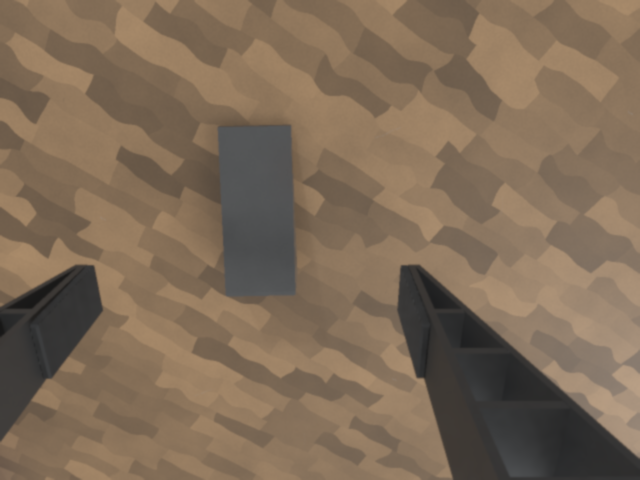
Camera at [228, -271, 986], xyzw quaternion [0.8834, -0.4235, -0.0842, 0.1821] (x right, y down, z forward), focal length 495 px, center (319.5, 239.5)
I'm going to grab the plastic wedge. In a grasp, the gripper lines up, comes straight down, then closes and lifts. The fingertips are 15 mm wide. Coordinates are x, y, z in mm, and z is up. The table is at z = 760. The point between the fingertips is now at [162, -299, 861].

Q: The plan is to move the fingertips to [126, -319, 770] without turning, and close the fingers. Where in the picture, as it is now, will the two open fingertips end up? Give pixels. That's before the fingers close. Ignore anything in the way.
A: [175, 272] and [351, 272]

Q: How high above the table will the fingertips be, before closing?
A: 10 mm

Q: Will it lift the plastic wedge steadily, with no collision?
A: Yes
